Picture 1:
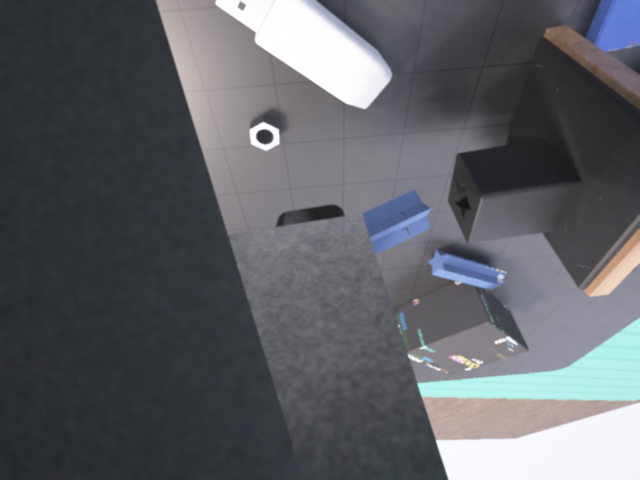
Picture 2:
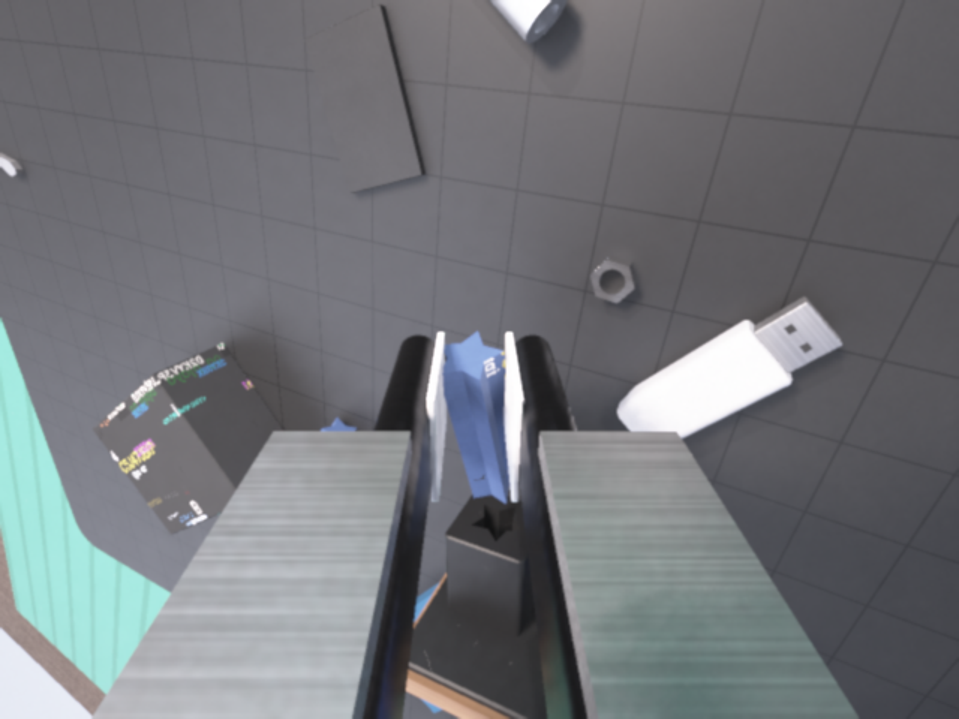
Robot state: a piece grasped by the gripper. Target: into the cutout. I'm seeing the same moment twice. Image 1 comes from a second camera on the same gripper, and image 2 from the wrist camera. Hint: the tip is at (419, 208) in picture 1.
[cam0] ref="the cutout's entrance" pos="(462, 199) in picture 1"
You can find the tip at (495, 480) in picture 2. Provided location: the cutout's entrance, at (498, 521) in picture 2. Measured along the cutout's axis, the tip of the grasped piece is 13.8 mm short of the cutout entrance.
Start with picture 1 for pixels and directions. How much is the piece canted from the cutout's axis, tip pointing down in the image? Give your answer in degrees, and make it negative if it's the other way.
-15
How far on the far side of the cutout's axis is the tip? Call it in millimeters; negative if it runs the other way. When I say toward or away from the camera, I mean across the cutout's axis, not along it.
-0.1
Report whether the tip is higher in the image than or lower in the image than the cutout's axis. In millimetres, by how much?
Lower, 1.0 mm
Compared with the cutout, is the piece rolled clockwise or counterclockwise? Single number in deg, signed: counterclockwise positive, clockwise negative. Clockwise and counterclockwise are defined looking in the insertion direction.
+25
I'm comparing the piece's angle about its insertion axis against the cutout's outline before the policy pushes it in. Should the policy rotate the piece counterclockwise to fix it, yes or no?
No.
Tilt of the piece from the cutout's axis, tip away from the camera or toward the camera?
Away
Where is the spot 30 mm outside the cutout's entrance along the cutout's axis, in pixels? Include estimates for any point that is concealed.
(369, 213)
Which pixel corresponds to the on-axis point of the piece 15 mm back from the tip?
(379, 227)
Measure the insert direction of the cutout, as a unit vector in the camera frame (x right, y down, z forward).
[0.99, -0.15, -0.07]
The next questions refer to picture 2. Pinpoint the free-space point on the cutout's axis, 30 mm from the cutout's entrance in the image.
(500, 425)
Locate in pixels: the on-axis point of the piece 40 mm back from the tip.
(471, 373)
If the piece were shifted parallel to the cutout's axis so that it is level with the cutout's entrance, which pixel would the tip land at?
(494, 522)
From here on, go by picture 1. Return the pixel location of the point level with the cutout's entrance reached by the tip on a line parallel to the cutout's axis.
(462, 202)
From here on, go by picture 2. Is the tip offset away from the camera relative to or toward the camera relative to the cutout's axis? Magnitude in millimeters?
Toward, 0.6 mm
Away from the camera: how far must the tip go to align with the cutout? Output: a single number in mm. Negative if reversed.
+0.6
